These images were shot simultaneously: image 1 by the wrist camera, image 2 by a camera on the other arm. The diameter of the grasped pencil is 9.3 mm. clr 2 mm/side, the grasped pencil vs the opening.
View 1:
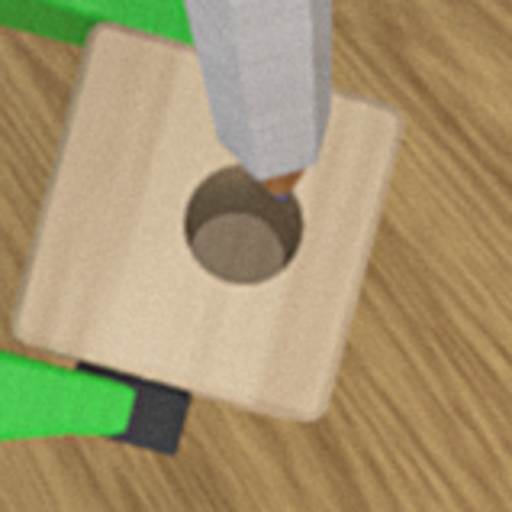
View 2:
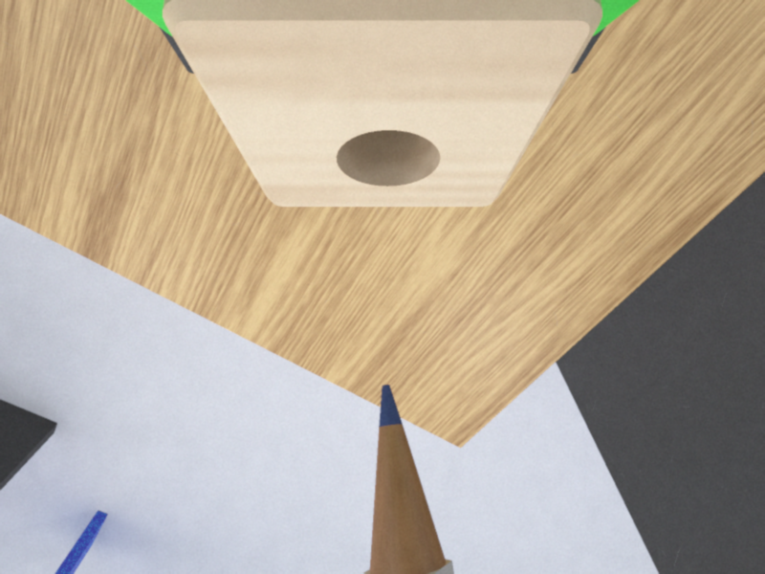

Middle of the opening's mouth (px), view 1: (243, 224)
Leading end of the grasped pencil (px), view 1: (282, 196)
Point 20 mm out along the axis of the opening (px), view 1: (249, 197)
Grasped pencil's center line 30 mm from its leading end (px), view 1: (268, 67)
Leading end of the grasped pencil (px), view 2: (385, 385)
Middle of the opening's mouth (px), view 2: (388, 161)
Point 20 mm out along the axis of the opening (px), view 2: (388, 314)
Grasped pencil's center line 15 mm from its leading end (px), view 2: (403, 527)
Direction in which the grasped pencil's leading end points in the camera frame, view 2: [-0.12, -0.92, 0.37]
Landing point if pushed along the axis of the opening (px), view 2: (385, 173)
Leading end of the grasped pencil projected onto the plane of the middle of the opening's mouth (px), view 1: (268, 235)
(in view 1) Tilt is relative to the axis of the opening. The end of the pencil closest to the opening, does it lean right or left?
It leans right.
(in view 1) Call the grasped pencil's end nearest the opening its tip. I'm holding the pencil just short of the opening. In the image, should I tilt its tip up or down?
Up
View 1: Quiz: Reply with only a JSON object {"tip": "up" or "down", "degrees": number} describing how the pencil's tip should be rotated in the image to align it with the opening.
{"tip": "up", "degrees": 8.6}
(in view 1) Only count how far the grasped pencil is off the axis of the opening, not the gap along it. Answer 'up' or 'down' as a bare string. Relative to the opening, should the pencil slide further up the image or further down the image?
up
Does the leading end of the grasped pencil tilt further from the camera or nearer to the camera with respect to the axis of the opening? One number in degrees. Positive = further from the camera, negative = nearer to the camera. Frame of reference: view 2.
+7.2
